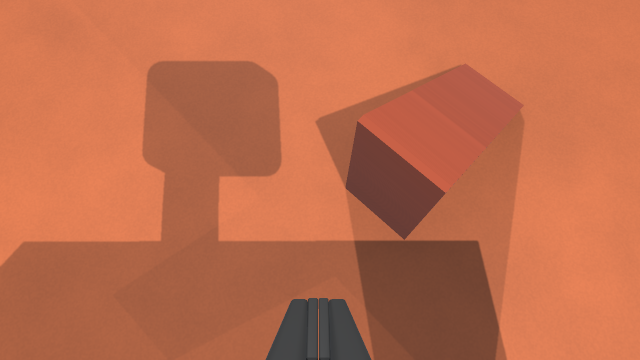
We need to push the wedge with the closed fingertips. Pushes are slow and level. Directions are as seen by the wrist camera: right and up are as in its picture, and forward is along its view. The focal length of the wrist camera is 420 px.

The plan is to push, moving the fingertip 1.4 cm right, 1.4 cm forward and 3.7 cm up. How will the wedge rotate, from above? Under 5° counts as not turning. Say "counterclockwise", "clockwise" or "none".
clockwise

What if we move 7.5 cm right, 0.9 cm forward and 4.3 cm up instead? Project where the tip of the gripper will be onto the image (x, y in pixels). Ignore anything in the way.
[625, 124]

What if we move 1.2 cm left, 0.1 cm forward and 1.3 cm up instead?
[265, 253]
